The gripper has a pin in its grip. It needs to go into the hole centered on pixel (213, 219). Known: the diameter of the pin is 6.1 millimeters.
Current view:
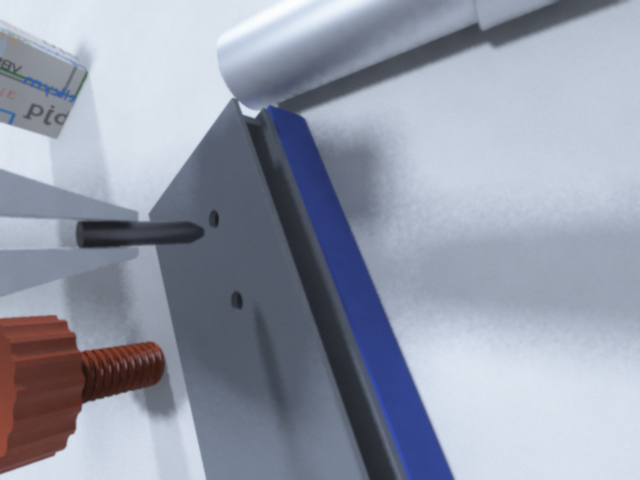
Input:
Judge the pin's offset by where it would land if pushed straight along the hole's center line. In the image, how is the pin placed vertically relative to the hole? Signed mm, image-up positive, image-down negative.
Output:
-3.9 mm

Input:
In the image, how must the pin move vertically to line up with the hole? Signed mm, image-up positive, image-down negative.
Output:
+3.9 mm

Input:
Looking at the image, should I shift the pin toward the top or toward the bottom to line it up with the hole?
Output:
Shift it toward the top of the image.

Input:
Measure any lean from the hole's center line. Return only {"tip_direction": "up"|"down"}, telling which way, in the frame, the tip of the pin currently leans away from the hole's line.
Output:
{"tip_direction": "up"}

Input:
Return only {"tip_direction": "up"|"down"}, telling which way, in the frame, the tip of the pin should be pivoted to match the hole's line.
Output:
{"tip_direction": "down"}

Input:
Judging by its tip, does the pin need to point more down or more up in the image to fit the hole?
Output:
down

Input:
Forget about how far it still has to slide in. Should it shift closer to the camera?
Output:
No

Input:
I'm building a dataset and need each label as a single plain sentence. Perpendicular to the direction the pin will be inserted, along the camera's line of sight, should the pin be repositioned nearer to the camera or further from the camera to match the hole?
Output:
It should be repositioned further from the camera.

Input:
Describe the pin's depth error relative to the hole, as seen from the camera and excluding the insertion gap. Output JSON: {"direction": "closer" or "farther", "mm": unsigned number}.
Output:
{"direction": "closer", "mm": 13.2}
